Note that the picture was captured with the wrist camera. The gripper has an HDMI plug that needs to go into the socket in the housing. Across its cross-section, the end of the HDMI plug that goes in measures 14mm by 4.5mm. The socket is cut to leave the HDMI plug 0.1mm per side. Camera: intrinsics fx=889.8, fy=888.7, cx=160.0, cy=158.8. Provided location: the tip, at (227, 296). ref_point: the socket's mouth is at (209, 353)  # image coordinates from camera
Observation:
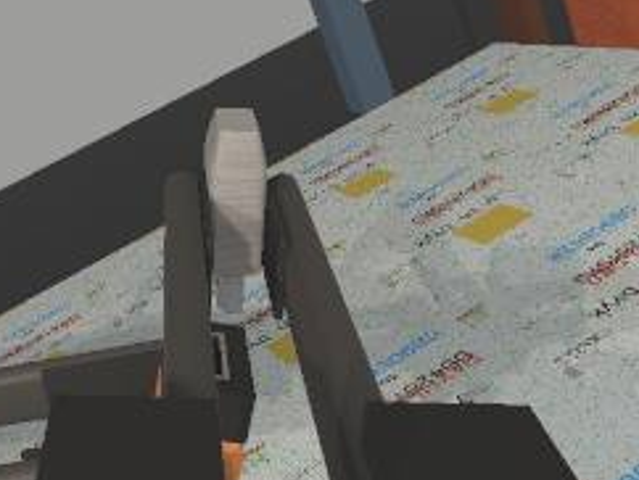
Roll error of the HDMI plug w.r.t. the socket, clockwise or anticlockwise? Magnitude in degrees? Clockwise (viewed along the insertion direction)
0°
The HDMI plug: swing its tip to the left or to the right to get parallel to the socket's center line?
Left
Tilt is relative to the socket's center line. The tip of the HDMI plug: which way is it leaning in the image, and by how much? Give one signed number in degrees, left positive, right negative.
-7°
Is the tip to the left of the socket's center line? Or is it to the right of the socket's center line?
Right
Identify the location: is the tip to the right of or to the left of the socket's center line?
Right
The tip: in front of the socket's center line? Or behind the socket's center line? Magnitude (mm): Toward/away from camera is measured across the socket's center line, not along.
Behind, 4 mm
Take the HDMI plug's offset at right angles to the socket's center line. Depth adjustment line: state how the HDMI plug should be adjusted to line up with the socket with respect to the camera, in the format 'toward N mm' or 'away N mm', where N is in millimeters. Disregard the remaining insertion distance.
toward 4 mm
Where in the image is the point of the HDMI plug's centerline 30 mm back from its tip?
(235, 144)
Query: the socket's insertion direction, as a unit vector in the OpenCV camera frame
[-0.14, 0.94, 0.32]
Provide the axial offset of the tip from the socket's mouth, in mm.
10 mm
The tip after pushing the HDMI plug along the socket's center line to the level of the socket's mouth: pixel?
(218, 344)
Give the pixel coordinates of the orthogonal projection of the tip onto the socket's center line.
(218, 304)
